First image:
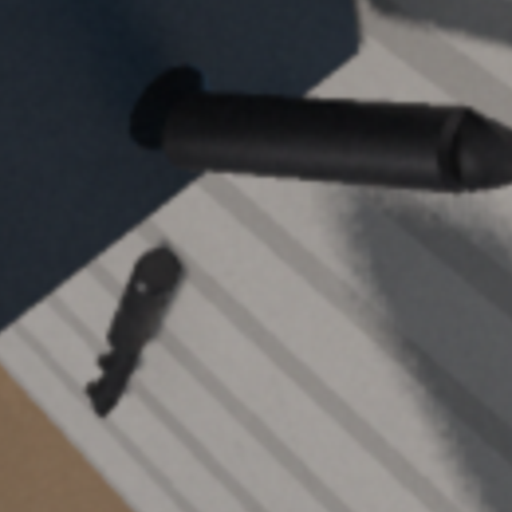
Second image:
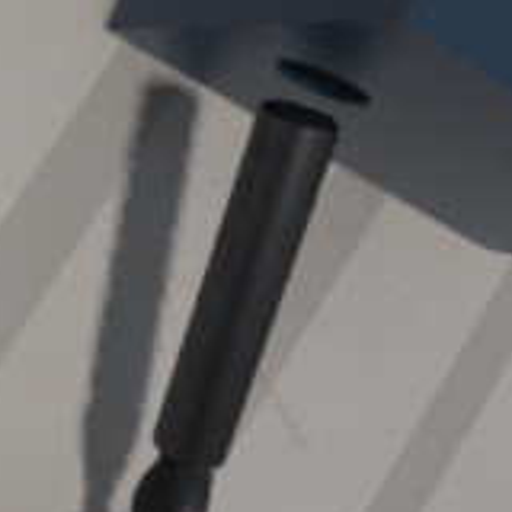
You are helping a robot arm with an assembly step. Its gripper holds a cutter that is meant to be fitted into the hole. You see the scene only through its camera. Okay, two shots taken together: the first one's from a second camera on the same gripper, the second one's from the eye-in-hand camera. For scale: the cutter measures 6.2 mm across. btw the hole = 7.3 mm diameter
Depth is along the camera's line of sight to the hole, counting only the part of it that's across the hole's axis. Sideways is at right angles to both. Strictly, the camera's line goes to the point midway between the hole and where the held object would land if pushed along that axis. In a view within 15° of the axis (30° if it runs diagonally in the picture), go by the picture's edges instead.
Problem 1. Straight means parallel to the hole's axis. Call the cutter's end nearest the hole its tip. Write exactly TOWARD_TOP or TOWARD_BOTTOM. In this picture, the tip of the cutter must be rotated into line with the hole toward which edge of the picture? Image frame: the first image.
TOWARD_TOP
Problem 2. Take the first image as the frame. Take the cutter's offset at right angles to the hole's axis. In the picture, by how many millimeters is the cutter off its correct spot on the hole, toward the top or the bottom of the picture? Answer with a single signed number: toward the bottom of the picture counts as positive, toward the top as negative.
+0.6 mm
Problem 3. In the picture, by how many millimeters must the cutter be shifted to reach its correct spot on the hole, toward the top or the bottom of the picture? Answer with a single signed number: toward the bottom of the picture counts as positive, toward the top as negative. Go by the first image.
-0.6 mm
